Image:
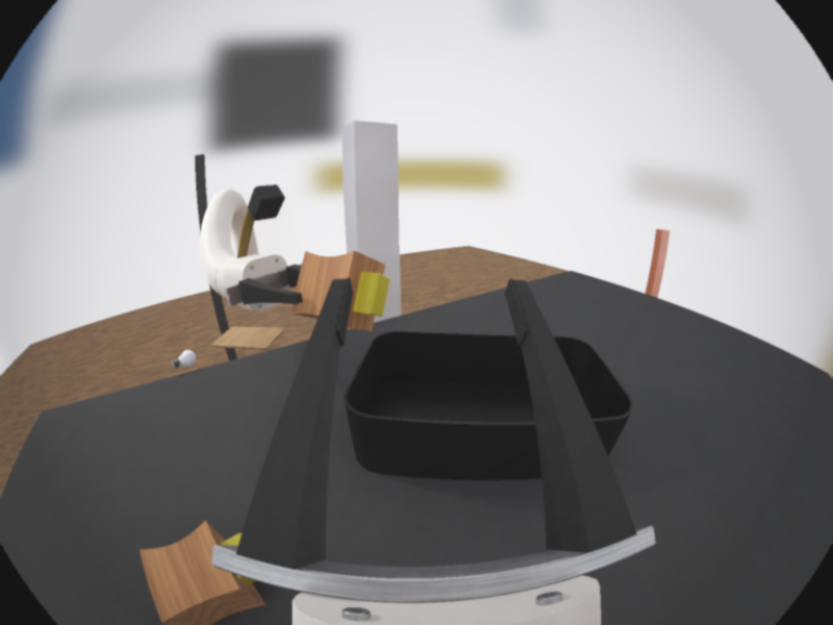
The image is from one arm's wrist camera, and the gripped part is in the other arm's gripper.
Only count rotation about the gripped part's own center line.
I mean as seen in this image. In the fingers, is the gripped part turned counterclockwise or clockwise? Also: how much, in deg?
27.3 degrees clockwise

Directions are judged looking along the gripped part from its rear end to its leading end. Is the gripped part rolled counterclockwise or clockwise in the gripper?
counterclockwise

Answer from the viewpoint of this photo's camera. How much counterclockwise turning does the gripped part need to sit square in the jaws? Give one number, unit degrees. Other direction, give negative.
27.3
